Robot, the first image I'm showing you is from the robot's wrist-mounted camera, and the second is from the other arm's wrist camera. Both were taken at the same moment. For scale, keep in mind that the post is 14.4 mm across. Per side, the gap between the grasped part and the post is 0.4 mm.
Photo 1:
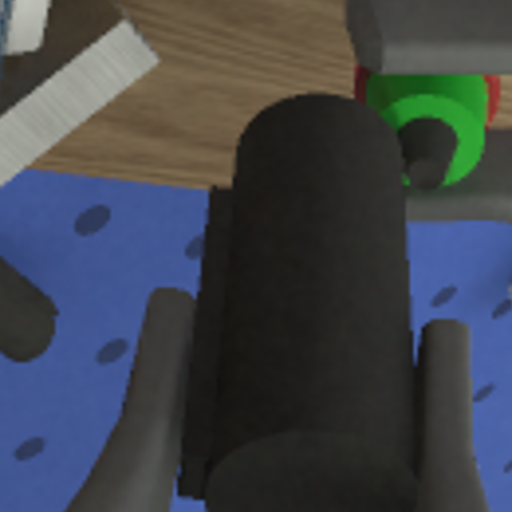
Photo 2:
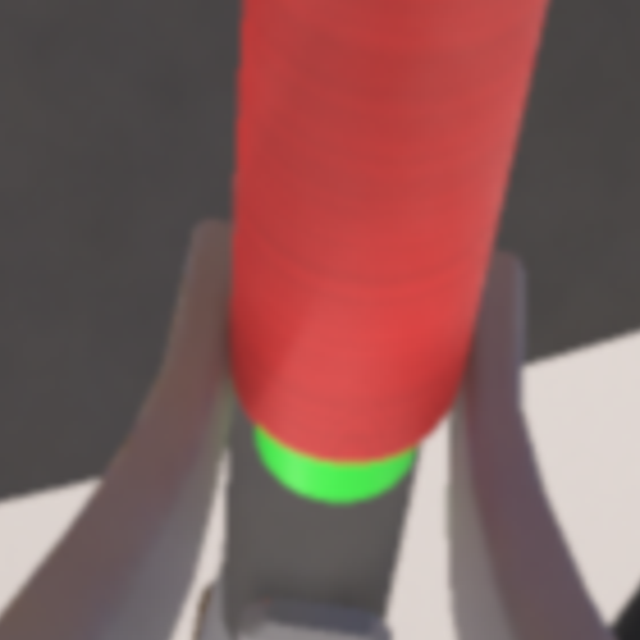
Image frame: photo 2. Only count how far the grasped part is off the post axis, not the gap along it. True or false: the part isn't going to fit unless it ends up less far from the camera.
True
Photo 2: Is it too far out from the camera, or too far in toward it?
Too far out from the camera, 11.8 mm.
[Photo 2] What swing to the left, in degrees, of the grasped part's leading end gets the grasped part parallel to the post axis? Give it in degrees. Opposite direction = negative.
0
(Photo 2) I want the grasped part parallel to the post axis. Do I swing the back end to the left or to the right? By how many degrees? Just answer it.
0°
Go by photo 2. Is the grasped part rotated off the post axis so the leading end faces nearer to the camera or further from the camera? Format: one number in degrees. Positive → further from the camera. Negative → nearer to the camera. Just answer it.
3
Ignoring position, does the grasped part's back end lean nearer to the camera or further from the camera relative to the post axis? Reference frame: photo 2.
nearer
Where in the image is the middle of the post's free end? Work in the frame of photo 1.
(426, 174)
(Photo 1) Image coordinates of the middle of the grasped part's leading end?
(319, 160)
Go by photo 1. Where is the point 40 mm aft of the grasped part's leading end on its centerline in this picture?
(313, 434)
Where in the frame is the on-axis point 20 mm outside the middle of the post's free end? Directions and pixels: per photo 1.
(425, 296)
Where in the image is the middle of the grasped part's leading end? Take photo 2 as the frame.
(335, 355)
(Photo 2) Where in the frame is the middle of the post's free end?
(332, 467)
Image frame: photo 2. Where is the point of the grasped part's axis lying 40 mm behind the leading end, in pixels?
(308, 573)
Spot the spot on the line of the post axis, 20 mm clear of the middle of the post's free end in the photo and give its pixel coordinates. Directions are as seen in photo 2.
(319, 571)
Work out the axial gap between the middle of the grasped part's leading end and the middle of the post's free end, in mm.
0.9 mm
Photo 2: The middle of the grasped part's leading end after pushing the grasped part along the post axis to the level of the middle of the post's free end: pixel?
(335, 349)
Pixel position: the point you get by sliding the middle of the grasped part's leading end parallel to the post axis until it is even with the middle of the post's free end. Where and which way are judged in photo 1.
(319, 156)
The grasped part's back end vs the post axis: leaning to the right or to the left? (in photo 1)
right
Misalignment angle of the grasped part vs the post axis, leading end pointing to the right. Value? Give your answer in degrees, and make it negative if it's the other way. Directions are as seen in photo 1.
-3
